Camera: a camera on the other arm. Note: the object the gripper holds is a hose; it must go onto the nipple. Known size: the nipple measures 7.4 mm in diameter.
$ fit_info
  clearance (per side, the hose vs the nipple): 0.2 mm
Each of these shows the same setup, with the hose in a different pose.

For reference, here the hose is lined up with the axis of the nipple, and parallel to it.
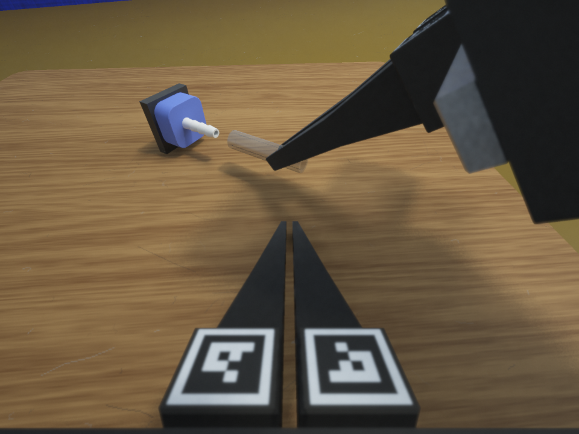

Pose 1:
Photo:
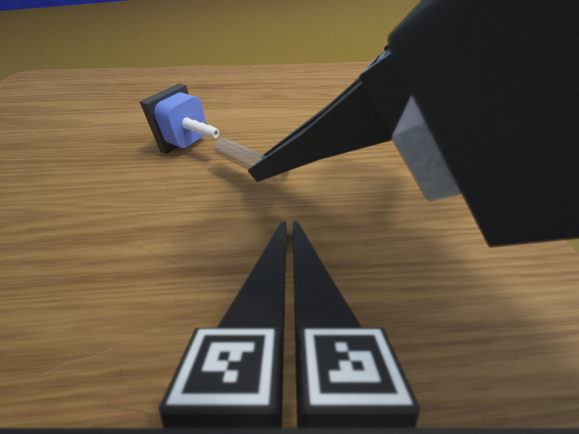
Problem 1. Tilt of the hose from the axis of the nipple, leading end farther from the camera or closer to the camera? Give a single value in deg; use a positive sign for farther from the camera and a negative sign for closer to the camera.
4

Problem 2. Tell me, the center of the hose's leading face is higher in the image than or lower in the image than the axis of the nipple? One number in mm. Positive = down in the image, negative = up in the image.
7

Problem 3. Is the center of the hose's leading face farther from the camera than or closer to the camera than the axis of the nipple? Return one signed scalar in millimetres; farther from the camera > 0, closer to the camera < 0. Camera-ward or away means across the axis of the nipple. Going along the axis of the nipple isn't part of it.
-1

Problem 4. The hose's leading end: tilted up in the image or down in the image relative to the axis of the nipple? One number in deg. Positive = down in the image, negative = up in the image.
-3
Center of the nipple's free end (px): (216, 133)
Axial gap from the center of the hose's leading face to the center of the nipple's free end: 7 mm

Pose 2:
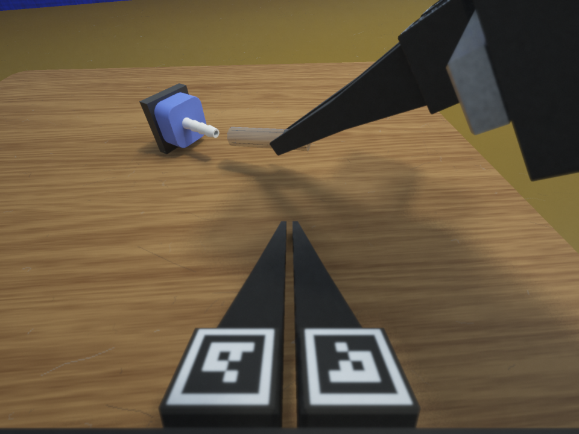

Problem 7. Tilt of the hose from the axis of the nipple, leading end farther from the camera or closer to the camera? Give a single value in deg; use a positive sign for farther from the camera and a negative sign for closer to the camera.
-5

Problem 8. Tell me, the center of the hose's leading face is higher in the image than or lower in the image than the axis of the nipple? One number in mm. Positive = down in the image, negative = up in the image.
-1

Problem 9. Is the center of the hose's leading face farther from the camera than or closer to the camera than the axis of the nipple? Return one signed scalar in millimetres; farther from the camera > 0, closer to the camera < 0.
1

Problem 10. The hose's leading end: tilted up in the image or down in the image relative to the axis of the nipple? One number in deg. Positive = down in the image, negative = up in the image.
14
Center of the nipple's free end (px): (216, 133)
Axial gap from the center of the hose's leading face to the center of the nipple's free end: 12 mm
